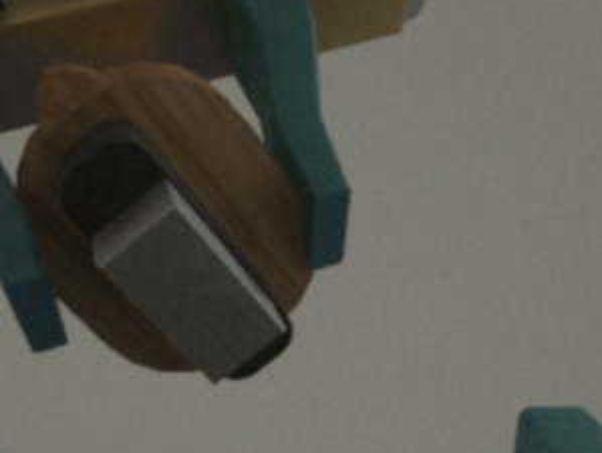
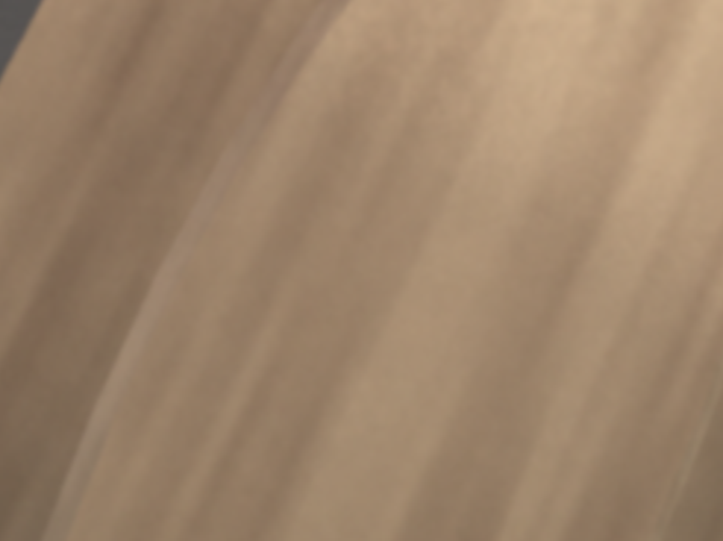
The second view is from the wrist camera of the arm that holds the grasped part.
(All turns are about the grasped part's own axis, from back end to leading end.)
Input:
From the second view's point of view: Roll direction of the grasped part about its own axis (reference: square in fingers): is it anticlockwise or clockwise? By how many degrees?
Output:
26° clockwise
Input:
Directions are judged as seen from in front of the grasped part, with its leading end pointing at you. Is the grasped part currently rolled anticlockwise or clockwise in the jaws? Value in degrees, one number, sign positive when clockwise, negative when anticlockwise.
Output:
-26
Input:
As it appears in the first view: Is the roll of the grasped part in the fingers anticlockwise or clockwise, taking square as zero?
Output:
anticlockwise
